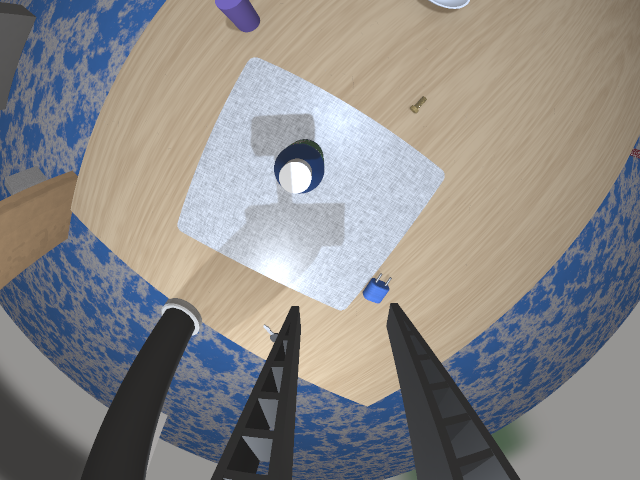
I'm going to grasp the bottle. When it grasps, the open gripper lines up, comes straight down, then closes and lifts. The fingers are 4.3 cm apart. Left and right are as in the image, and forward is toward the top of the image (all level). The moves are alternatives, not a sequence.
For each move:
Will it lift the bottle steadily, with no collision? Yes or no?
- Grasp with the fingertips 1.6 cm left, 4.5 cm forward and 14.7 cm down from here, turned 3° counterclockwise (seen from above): No
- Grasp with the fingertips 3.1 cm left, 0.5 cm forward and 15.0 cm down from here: No
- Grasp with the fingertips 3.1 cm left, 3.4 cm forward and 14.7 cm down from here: Yes
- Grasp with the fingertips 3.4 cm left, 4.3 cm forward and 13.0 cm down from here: Yes
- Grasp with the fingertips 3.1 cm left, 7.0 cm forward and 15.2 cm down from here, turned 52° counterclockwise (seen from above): No
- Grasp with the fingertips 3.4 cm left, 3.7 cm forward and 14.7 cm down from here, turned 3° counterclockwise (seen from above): Yes
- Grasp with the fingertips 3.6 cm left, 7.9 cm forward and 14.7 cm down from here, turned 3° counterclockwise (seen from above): No
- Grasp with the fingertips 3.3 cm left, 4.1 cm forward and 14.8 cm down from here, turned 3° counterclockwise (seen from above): Yes
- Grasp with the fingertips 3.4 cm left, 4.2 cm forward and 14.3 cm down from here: Yes
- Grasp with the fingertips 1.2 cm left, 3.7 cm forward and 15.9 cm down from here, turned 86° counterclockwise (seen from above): No
